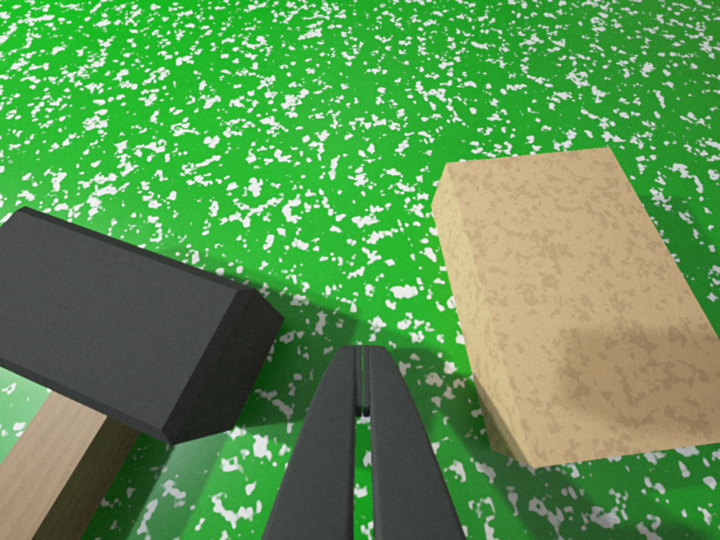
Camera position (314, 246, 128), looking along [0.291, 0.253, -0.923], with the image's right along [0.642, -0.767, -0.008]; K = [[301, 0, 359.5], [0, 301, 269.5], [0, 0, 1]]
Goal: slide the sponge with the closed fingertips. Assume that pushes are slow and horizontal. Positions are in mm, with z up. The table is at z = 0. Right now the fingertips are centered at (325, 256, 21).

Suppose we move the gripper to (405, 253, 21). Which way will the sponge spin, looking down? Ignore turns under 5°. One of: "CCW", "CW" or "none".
CW

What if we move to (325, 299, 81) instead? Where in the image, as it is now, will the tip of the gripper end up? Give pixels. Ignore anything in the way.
(194, 163)

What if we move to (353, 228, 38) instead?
(493, 328)

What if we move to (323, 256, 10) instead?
(358, 358)

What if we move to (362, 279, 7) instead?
(375, 256)

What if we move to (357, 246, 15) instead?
(435, 303)

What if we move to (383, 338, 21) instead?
(306, 139)
